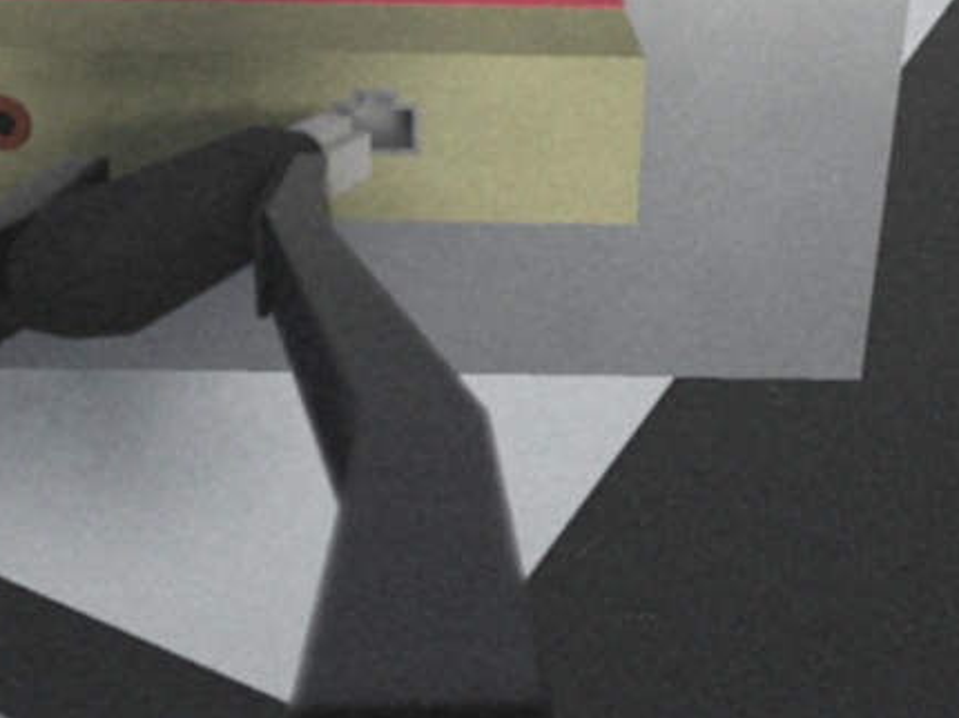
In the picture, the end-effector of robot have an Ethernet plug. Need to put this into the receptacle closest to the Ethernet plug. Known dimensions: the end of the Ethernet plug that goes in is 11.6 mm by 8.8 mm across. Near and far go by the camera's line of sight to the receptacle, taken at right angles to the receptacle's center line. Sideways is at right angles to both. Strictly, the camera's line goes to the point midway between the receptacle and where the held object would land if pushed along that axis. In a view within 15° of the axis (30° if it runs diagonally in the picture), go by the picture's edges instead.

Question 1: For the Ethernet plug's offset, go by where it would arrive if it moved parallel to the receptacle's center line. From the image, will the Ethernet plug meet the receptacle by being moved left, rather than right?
No
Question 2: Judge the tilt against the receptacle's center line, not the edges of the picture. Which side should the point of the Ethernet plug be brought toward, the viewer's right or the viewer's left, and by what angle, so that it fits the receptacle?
The viewer's left, 22.0°
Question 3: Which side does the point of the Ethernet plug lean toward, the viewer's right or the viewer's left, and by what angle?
The viewer's right, 22.0°
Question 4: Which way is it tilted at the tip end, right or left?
right
